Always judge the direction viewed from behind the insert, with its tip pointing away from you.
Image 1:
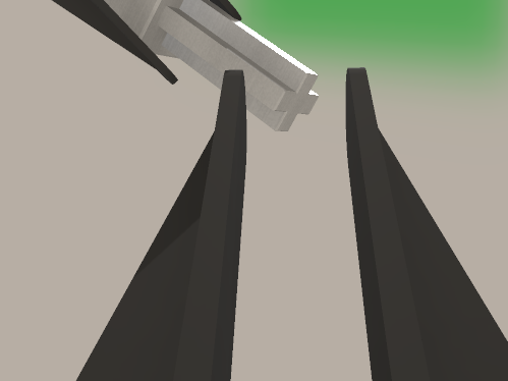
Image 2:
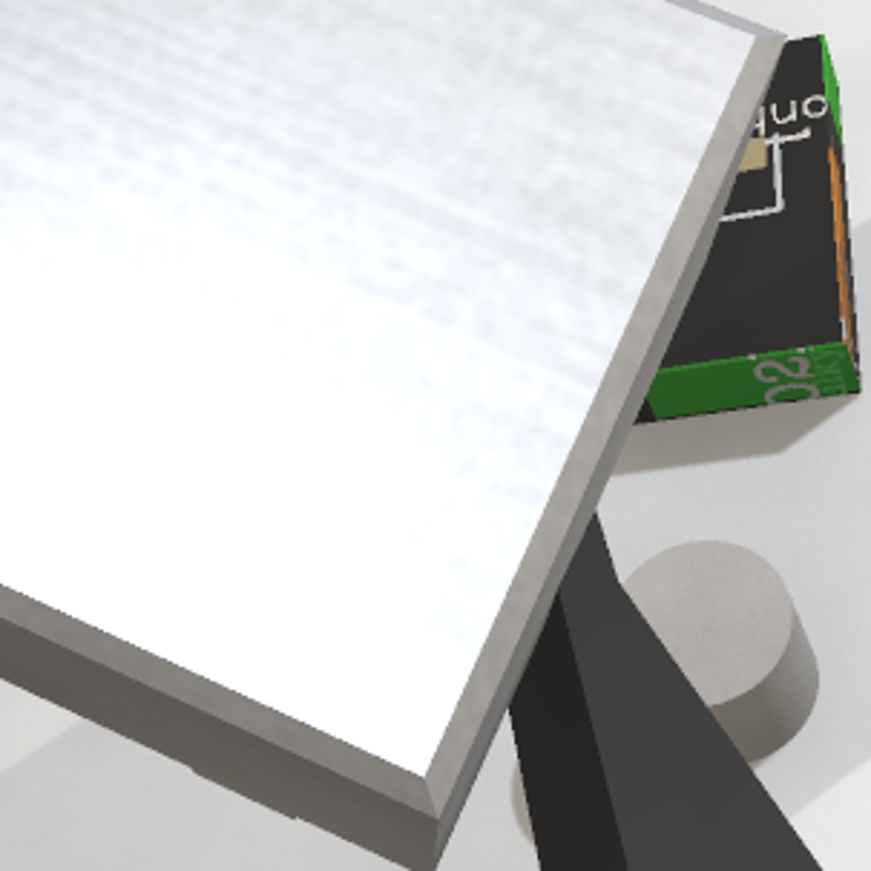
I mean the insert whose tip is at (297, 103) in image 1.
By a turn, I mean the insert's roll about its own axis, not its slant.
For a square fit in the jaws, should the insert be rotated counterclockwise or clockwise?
counterclockwise
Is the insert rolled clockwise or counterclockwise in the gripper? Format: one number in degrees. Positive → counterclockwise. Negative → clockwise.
-26
